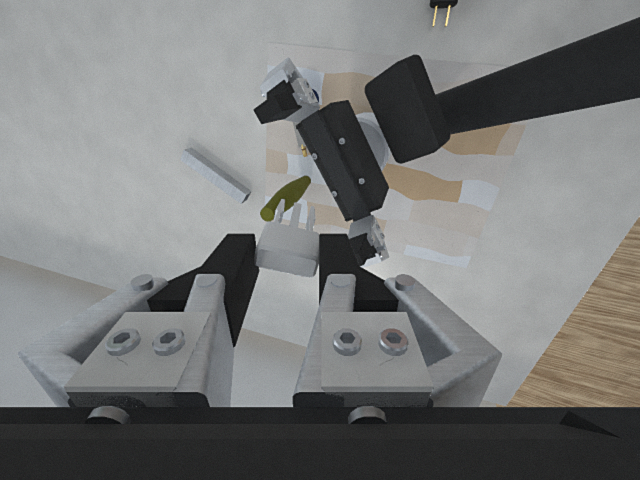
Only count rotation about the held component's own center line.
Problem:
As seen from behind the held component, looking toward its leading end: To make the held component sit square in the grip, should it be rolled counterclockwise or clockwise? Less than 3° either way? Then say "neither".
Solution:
Counterclockwise

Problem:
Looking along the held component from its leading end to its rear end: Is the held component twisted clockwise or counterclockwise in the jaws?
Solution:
Counterclockwise

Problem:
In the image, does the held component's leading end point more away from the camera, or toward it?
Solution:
Away
